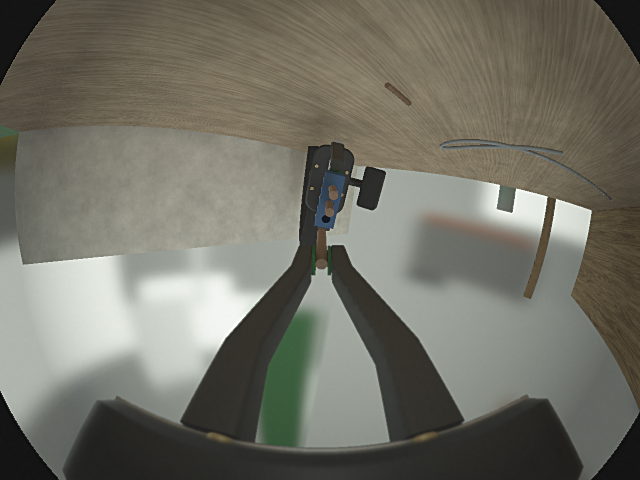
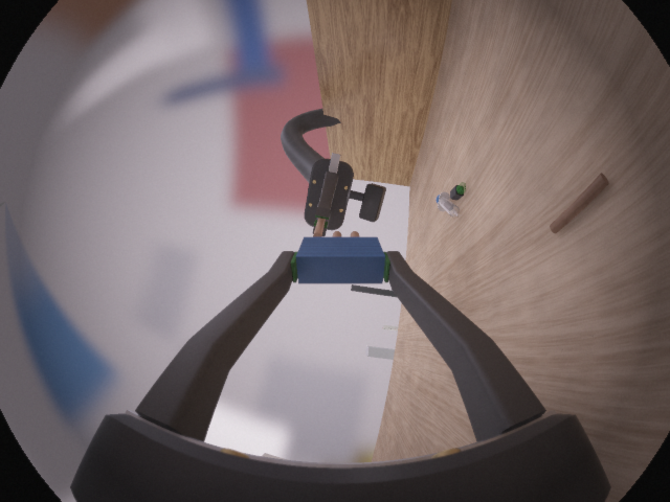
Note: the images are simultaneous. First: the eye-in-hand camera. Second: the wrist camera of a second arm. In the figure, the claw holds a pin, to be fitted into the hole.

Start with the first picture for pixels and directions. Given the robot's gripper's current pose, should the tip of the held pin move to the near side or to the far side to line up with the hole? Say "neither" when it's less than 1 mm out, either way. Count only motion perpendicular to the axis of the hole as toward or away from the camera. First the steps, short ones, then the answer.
The first picture: leading end at (321,232), hole at (326,219)
The second picture: leading end at (317,236), hole at (316,248)
Let g be the gap along the axis, d the offset away from the first picture's camera, and s the offset to the right in the first picture
s ≈ -3.3 mm
In the first picture it looks 10.6 mm out along the axis: 0.31 g + 0.95 d + 0.03 s = 10.6
In the second picture it looks 9.1 mm out along the axis: 0.41 g - 0.07 d + 0.91 s = 9.1
Solving: g = 29.8 mm, d = 1.5 mm
Answer: near side
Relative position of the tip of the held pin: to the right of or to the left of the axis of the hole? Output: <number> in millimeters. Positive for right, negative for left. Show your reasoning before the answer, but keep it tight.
Leading end at (321,232), hole at (326,219)
Gap along the axis ≈ 29.6 mm
Pushed straight in, it lands at (322,220)
Its miss has a component of 3.6 px left
Scale that way ≈ 1.12 px/mm
Offset = 3.6 / 1.12 = 3.2 mm
Answer: -3.2
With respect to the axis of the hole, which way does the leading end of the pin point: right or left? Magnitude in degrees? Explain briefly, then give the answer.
Leading end at (321,232)
30 mm back along its center line: (321,249)
If it were straight, that would be at (320,249)
The difference has a component of 1.0 px right
At about 1.54 px/mm, that's 1.0 / 1.54 = 0.6 mm
Its back end leans asin(0.6 / 30) = 1° that way, so its leading end points left
Answer: 1° left
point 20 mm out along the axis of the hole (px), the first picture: (325,226)
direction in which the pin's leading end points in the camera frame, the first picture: [-0.02, -0.39, 0.92]
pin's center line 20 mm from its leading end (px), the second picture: (319,228)
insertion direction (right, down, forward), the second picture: [0.00, 0.41, -0.91]
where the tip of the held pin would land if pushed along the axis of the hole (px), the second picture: (313,252)
